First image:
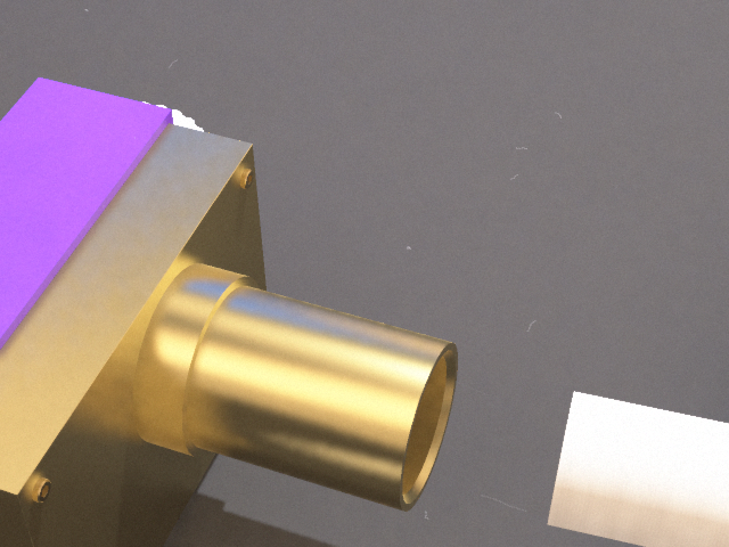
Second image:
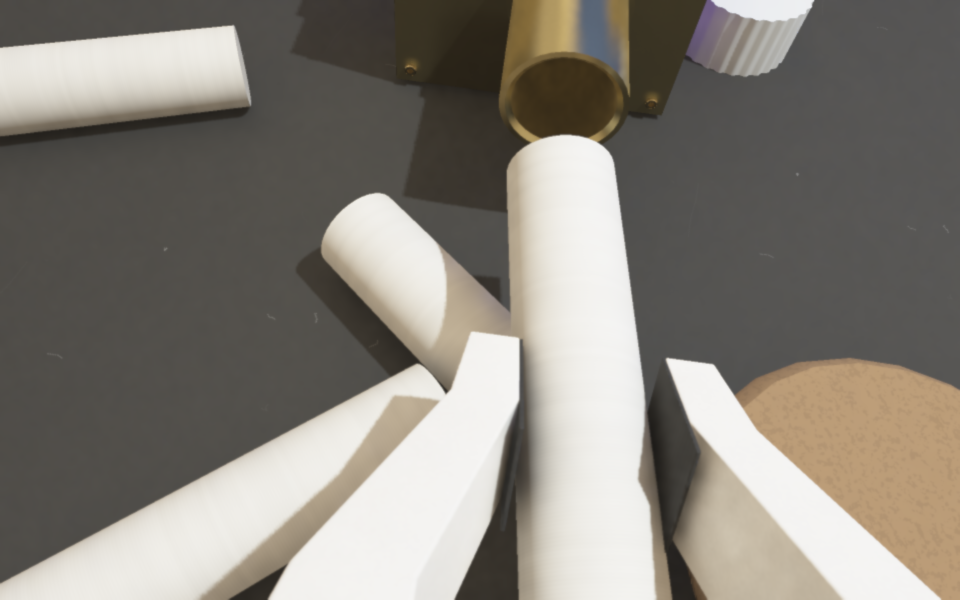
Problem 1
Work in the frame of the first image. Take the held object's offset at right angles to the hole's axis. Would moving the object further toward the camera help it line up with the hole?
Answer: No
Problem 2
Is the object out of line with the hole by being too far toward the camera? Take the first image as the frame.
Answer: Yes
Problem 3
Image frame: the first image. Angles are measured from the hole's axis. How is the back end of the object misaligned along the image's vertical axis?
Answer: Tilted up
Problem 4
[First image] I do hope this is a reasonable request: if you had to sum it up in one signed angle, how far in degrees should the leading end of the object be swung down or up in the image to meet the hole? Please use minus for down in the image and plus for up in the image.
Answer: +4°
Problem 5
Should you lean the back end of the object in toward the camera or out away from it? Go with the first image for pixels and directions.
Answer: toward
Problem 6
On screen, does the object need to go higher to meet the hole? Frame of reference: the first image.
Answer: No
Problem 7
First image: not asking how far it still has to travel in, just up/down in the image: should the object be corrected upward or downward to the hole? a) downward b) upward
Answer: a
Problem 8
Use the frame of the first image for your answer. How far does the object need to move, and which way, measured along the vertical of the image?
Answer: 1.3 mm toward the bottom
